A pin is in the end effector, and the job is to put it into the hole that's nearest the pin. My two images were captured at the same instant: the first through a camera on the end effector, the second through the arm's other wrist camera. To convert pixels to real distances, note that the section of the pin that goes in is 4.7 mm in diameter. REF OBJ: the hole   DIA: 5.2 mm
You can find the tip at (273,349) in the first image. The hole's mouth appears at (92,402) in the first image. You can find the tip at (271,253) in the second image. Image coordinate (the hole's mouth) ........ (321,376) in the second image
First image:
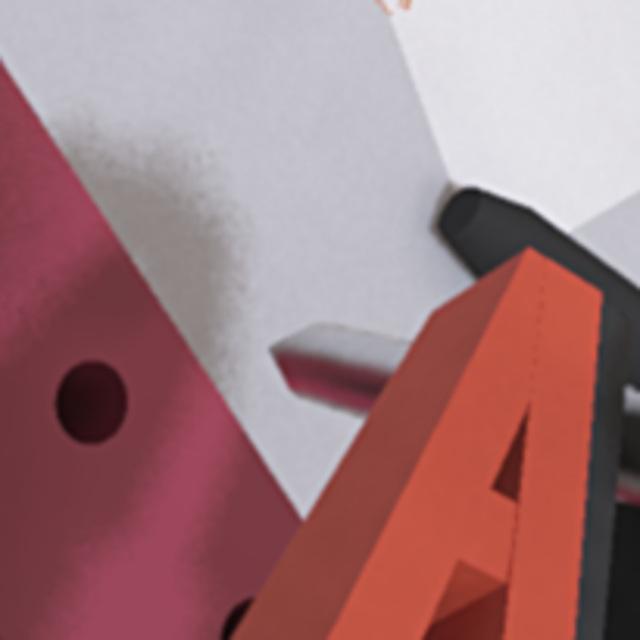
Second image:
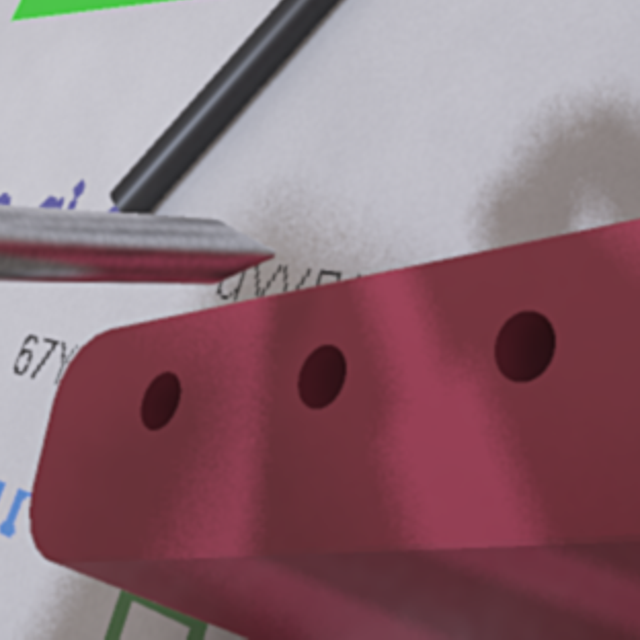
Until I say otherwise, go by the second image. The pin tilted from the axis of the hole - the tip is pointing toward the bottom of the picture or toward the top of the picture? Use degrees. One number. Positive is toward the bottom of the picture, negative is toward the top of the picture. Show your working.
Tip at (271,253)
20 mm back along its center line: (83,246)
If it were straight, that would be at (86,140)
The difference has a component of 93.0 px toward the bottom of the picture
At about 14.86 px/mm, that's 93.0 / 14.86 = 6.3 mm
Its rear end leans asin(6.3 / 20) = 18° that way, so its tip points toward the top of the picture
=> -18

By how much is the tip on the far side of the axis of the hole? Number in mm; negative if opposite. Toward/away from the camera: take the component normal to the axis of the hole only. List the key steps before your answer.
The second image: tip at (271,253), hole at (321,376)
The first image: tip at (273,349), hole at (92,402)
Let g be the gap along the axis, d the offset away from the second image's camera, and s the offset downward in the second image
s ≈ -6.2 mm
In the second image it looks 7.4 mm out along the axis: 0.72 g + 0.7 d + 0.03 s = 7.4
In the first image it looks -0.4 mm across the axis (down is positive): -1.0 d - 0.03 s = -0.4
Solving: g = 10.0 mm, d = 0.6 mm
=> 0.6

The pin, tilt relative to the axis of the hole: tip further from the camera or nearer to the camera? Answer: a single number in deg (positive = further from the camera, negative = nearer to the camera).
13
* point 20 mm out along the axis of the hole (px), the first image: (304,348)
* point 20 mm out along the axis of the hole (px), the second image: (146,278)
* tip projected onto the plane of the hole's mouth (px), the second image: (351,302)
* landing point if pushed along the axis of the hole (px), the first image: (174,374)
